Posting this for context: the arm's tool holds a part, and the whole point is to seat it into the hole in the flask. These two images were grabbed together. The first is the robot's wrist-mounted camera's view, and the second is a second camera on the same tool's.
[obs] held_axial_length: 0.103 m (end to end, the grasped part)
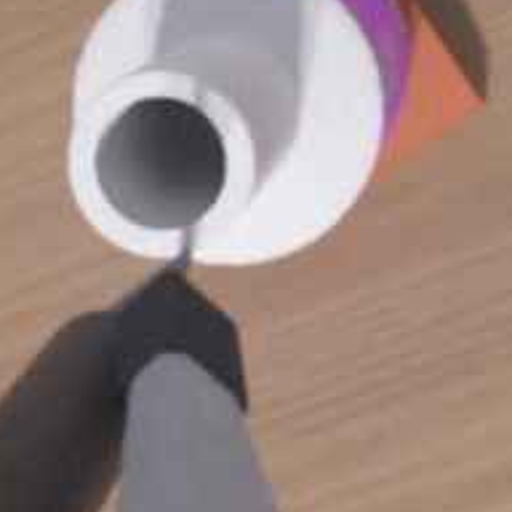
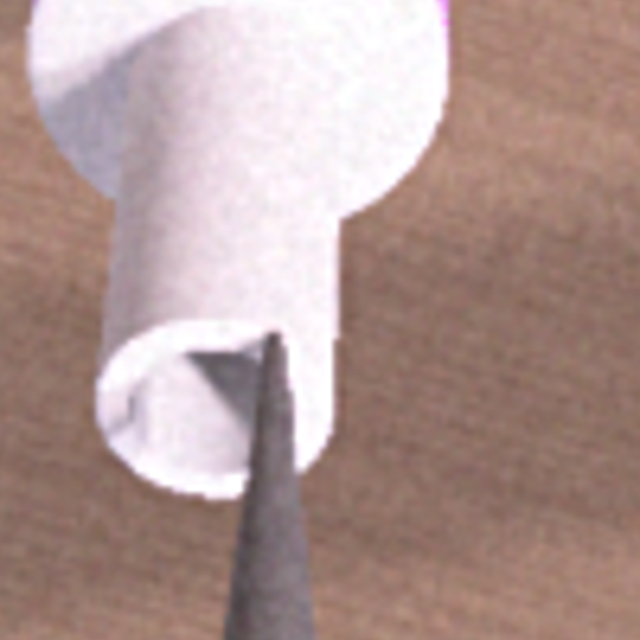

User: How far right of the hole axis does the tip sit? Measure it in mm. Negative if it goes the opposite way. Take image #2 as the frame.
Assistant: 5

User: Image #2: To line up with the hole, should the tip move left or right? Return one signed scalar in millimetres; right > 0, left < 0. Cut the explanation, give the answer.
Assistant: -5

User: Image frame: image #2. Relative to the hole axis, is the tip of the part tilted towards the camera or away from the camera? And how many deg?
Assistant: 2 degrees away

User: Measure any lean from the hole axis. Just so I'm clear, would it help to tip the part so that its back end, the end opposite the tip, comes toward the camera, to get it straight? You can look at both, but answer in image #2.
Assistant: No

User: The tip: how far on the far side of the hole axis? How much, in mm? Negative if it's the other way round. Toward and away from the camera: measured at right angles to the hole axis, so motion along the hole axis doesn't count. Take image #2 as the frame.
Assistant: -9

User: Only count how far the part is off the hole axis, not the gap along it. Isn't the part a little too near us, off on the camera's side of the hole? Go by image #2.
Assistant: Yes

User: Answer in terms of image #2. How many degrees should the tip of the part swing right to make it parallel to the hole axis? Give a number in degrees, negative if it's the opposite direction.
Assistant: 1

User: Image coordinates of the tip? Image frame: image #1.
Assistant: x=185, y=256

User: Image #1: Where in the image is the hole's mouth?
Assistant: x=160, y=163

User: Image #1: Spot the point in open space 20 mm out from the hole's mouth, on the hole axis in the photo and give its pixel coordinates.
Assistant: x=124, y=193

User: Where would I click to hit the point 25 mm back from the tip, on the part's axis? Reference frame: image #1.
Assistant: x=145, y=315

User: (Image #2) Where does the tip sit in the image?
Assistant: x=275, y=338

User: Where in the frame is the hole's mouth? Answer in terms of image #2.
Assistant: x=213, y=413

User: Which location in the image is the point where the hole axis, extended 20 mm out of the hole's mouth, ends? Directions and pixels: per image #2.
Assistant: x=201, y=582

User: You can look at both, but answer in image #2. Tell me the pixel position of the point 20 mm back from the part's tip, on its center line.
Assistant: x=272, y=502

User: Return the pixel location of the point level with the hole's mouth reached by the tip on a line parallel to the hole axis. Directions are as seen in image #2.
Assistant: x=275, y=336

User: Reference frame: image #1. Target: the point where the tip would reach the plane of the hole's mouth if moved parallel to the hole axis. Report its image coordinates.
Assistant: x=186, y=256

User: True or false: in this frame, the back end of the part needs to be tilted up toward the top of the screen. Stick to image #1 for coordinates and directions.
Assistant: True

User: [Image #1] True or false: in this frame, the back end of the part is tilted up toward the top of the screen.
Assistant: False

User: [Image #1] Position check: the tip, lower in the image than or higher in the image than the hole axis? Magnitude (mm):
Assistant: 10 mm lower
